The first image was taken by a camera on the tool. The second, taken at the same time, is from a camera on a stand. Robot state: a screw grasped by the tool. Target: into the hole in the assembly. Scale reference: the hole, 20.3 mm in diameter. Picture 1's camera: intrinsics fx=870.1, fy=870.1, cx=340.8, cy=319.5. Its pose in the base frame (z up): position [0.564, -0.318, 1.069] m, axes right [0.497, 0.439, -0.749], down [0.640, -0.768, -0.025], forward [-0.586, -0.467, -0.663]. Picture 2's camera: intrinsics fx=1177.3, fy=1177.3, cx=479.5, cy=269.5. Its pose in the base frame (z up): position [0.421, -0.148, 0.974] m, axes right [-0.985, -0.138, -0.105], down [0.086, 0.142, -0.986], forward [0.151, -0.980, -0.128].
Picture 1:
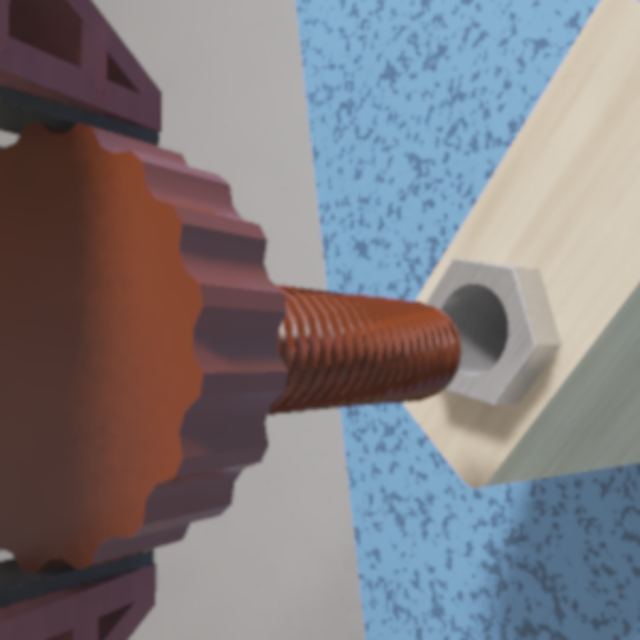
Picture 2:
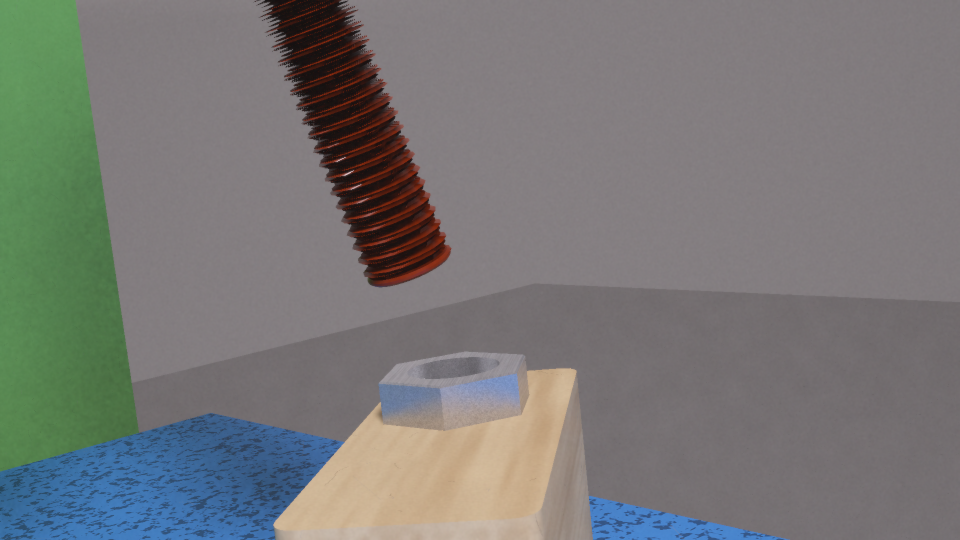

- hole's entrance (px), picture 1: (471, 329)
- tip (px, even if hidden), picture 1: (417, 351)
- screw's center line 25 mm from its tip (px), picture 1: (353, 350)
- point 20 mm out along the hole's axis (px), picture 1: (408, 327)
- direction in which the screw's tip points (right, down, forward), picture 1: [0.52, 0.04, 0.85]
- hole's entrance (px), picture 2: (453, 367)
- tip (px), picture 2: (410, 268)
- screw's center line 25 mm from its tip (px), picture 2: (367, 162)
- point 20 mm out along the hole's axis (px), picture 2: (443, 277)
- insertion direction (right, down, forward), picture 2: [0.11, 0.99, 0.13]
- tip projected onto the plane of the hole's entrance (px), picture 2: (421, 369)
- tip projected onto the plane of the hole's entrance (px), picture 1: (490, 351)
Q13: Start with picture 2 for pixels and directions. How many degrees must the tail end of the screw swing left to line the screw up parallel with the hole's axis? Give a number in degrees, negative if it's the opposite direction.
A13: -15
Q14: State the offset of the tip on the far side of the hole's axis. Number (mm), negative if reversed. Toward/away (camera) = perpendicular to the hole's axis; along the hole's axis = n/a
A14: +1.6
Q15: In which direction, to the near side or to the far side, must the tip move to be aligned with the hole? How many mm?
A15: 1.6 mm to the near side
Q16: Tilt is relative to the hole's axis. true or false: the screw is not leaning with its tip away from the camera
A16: false
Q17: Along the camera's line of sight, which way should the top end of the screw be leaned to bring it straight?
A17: Away from the camera
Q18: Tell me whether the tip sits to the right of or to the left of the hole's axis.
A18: left
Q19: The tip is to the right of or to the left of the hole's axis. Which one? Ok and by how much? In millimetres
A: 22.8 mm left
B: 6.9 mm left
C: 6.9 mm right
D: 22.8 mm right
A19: B
